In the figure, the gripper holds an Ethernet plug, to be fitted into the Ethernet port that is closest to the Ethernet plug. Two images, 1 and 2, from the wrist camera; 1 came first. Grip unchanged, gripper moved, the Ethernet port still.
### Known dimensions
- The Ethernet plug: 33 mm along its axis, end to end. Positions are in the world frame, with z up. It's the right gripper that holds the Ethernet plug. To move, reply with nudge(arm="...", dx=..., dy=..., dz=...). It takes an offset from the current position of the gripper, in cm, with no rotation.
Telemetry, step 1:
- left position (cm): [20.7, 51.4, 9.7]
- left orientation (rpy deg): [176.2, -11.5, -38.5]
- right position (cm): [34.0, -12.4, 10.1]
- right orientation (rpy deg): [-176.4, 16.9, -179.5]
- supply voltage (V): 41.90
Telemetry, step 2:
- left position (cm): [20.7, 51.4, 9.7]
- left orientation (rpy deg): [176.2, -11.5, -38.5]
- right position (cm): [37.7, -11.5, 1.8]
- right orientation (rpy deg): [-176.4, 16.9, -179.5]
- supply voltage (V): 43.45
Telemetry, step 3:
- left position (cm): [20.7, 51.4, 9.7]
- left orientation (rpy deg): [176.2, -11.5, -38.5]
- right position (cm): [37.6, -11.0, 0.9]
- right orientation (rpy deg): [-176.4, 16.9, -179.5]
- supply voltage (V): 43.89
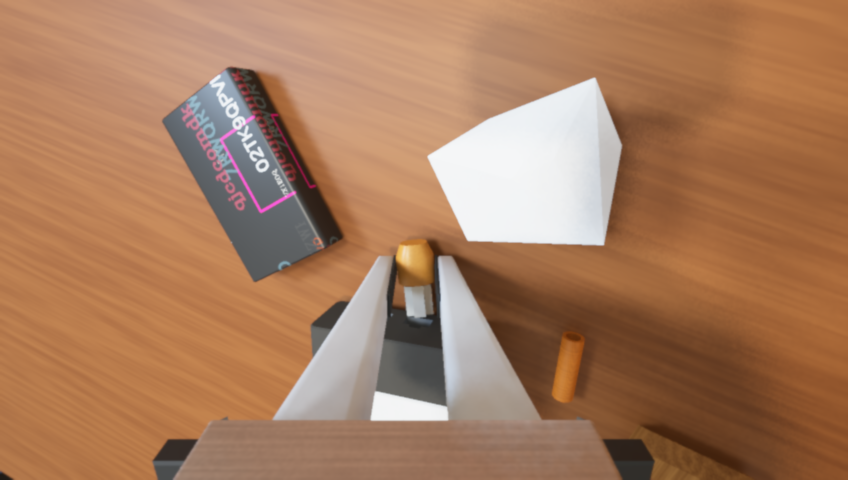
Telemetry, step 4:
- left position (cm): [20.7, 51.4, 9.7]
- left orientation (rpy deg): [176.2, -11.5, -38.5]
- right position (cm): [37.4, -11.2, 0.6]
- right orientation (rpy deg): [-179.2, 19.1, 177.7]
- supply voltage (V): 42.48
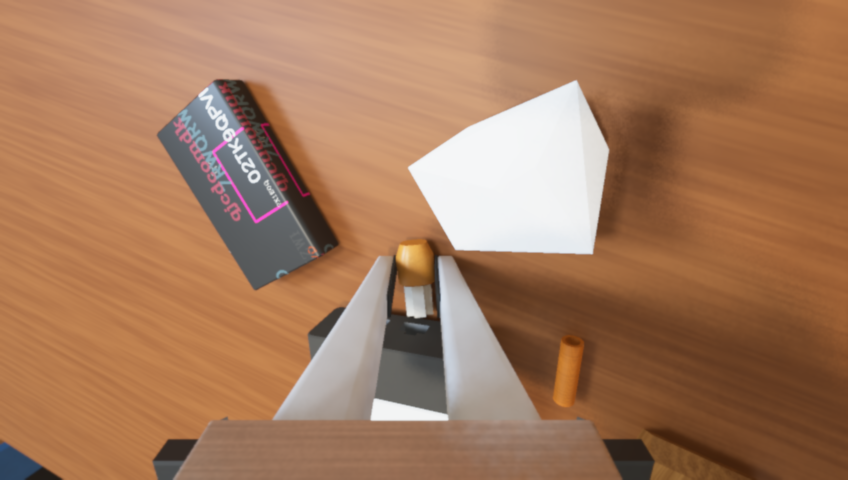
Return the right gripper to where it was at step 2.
nudge(arm="right", dx=0.3, dy=-0.3, dz=1.2)
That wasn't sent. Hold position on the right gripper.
nudge(arm="right", dx=0.0, dy=0.0, dz=0.0)
